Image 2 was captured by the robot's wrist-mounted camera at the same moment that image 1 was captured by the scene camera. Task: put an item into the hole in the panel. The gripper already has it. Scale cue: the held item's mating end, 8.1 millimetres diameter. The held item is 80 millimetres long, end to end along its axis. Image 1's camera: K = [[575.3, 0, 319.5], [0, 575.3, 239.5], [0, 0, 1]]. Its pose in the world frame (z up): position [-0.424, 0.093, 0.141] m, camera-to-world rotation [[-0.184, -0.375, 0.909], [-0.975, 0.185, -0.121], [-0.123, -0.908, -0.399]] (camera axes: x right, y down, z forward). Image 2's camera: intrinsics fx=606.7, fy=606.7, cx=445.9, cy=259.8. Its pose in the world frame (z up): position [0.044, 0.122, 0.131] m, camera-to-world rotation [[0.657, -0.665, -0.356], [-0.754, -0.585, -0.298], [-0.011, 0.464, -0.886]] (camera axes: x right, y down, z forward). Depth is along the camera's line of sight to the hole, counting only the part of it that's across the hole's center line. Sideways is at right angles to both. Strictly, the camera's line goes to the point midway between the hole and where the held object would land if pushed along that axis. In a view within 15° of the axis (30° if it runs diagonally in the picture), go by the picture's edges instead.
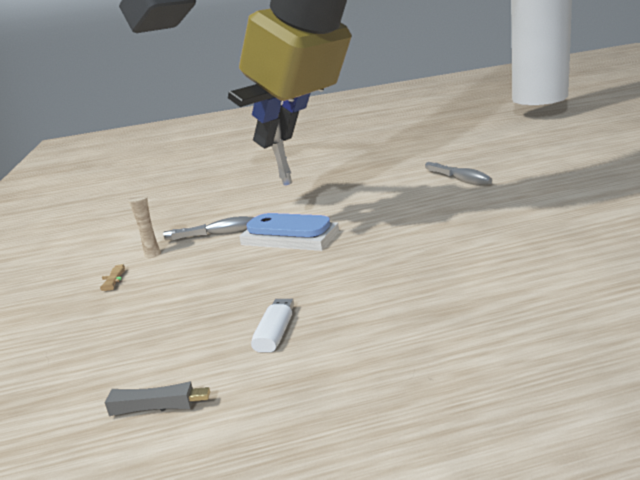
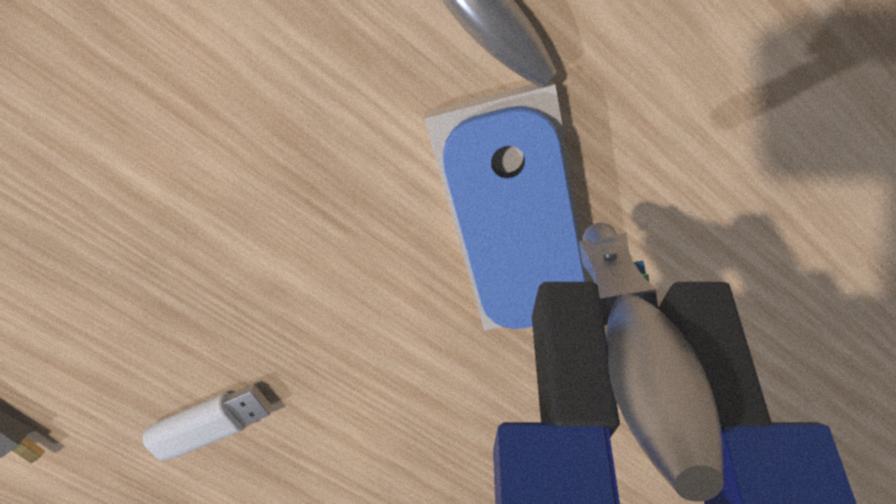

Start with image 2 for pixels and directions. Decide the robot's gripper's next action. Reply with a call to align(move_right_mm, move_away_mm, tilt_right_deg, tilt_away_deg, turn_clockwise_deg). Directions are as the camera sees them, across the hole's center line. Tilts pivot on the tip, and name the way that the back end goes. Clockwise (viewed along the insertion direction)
align(-14.7, -17.7, 2, 5, 0)
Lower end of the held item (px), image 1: (287, 183)
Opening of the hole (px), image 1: (266, 219)
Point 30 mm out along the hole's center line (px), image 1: (260, 184)
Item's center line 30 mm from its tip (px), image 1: (278, 148)
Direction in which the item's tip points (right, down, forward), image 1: [0.22, 0.89, 0.41]
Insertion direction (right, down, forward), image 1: [0.12, 0.91, 0.40]
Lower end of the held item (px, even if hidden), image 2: (599, 237)
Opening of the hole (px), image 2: (507, 162)
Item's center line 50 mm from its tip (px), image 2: (645, 350)
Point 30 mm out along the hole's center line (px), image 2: (518, 205)
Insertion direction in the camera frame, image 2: [0.01, -0.46, 0.89]
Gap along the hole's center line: 24.9 mm
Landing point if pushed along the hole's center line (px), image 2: (580, 198)
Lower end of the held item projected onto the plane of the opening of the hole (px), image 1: (292, 212)

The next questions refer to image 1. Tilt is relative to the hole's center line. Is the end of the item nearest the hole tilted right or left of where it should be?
right

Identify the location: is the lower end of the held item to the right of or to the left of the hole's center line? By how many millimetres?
Right, 21.9 mm
